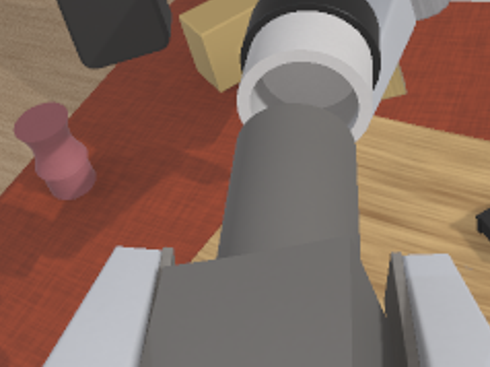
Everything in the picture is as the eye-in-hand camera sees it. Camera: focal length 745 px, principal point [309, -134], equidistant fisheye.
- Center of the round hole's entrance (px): [304, 107]
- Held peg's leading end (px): [296, 150]
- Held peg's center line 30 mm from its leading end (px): [285, 307]
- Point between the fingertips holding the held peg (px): [281, 277]
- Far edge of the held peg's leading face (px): [290, 193]
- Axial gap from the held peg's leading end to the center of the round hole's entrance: 14.5 mm
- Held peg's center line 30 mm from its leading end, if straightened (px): [273, 306]
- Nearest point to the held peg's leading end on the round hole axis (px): [296, 162]
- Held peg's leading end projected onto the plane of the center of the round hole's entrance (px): [303, 95]
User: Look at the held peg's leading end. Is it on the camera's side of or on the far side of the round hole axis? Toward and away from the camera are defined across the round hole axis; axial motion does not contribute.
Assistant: Camera's side
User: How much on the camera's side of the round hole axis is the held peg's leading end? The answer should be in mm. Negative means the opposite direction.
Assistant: +2.3
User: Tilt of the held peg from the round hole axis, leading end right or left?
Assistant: Left
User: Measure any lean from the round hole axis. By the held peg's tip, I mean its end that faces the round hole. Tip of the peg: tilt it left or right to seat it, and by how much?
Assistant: Right by 3°
